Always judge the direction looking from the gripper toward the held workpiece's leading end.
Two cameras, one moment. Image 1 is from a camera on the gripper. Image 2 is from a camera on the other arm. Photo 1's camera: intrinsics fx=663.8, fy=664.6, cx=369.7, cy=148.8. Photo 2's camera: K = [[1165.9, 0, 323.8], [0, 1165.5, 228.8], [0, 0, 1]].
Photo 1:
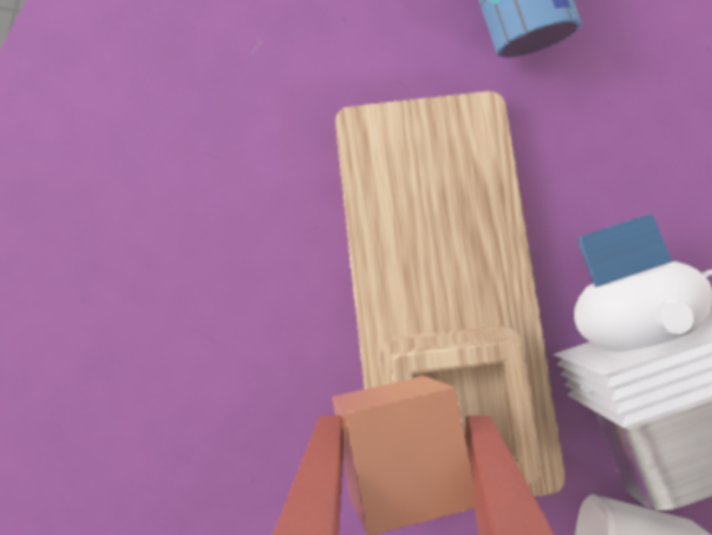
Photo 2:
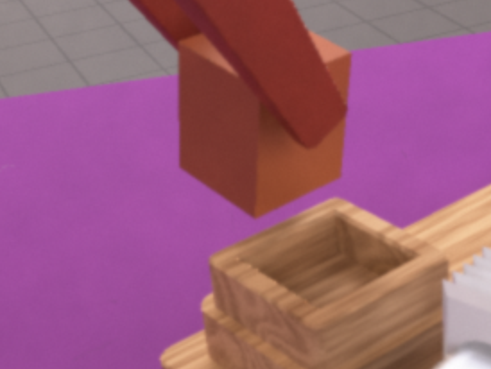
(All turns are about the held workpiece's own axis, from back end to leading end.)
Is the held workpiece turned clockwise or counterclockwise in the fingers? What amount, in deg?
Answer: 11° counterclockwise
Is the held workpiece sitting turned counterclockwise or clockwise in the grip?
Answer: counterclockwise
